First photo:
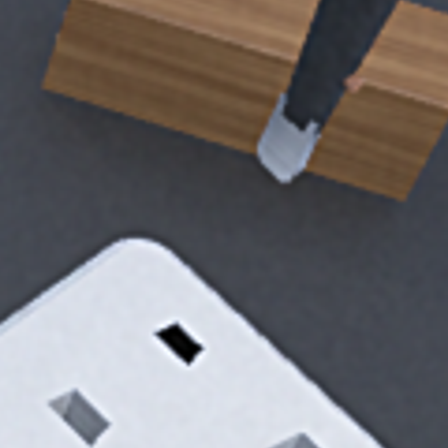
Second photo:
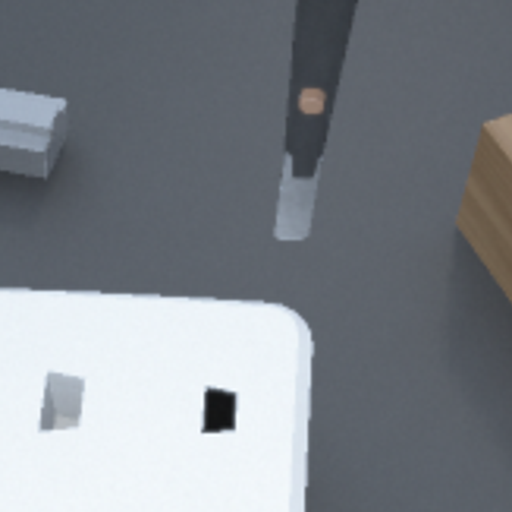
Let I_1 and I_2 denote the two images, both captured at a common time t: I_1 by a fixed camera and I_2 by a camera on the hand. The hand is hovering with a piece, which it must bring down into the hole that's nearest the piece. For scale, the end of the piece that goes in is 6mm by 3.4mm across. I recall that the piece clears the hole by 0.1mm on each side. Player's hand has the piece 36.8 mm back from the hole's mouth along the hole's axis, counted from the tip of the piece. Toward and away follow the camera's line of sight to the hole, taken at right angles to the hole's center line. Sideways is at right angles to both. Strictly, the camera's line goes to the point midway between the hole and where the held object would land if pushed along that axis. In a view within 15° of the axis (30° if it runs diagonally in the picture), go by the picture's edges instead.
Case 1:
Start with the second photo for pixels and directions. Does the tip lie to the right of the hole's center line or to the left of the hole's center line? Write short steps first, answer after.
Tip at (292, 227), hole at (219, 410)
Gap along the axis ≈ 36.8 mm
Pushed straight in, it lands at (274, 408)
Its miss has a component of 53.9 px to the right
Scale that way ≈ 8.09 px/mm
Offset = 53.9 / 8.09 = 6.7 mm
Answer: Right

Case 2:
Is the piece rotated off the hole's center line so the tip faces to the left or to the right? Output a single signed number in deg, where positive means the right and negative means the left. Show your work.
Tip at (292, 227)
30 mm back along its center line: (324, 12)
If it were straight, that would be at (315, 14)
The difference has a component of 8.7 px to the right
At about 12.02 px/mm, that's 8.7 / 12.02 = 0.7 mm
Its top leans asin(0.7 / 30) = 1° that way, so its tip points to the left
Answer: -1

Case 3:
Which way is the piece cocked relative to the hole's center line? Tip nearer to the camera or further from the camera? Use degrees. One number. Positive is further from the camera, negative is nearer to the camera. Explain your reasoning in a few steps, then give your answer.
If it were straight, the piece would be seen about 37° from end-on
It's seen about 38° from end-on
Its top leans 38 - 37 = 1° further from the camera, so its tip points nearer to the camera
Answer: -1

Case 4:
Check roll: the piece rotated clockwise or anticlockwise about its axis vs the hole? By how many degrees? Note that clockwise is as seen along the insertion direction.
2 deg clockwise
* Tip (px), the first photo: (277, 168)
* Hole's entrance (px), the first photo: (180, 342)
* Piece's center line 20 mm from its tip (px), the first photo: (320, 77)
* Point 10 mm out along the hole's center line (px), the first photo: (197, 305)
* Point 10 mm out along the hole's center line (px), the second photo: (221, 368)
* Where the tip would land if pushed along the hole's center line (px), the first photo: (209, 314)
